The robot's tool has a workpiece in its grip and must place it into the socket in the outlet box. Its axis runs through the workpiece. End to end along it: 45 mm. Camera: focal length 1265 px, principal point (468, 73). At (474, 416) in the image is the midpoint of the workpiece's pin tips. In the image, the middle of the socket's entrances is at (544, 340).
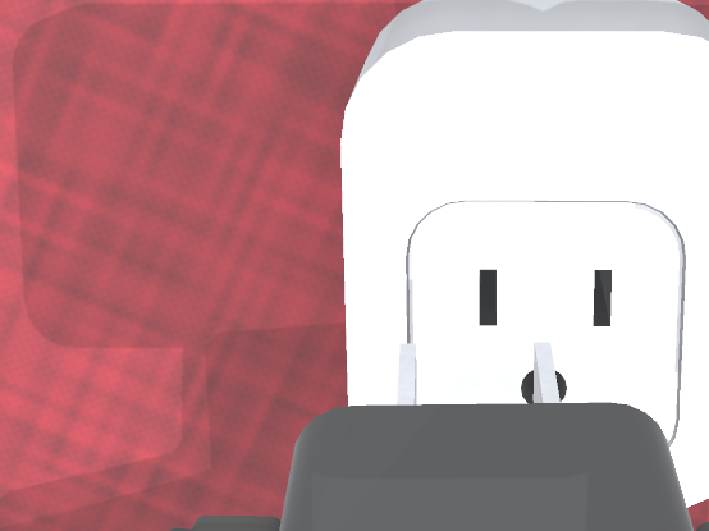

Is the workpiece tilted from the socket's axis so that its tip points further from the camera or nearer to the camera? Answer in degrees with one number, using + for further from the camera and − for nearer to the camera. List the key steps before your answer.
If it were straight, the workpiece would be seen about 29° from end-on
It's seen about 33° from end-on
Its back end leans 33 - 29 = 4° further from the camera, so its tip points nearer to the camera
Answer: -4
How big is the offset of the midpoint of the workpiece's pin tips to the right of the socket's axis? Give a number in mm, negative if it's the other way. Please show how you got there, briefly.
Tip at (474, 416), socket at (544, 340)
Gap along the axis ≈ 19.1 mm
Pushed straight in, it lands at (477, 329)
Its miss has a component of 66.7 px to the left
Scale that way ≈ 8.96 px/mm
Offset = 66.7 / 8.96 = 7.4 mm
Answer: -7.4
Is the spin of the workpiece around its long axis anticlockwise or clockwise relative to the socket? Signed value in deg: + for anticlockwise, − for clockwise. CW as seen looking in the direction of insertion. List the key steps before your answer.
Across its tip, its midline runs from (401, 417) to (548, 415)
Matched to the socket, that would run from (401, 417) to (548, 415)
So it's rolled about 0°
Answer: 0
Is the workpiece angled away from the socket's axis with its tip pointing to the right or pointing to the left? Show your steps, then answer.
Tip at (474, 416)
10 mm back along its center line: (478, 479)
If it were straight, that would be at (473, 473)
The difference has a component of 4.6 px to the right
At about 11.19 px/mm, that's 4.6 / 11.19 = 0.4 mm
Its back end leans asin(0.4 / 10) = 2° that way, so its tip points to the left
Answer: left
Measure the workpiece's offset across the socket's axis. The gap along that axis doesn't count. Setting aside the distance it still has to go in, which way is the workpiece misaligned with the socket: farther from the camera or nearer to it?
Nearer
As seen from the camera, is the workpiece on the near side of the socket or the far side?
near
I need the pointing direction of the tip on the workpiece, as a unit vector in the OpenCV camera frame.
[-0.02, -0.31, 0.95]
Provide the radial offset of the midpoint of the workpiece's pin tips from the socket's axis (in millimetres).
7.6
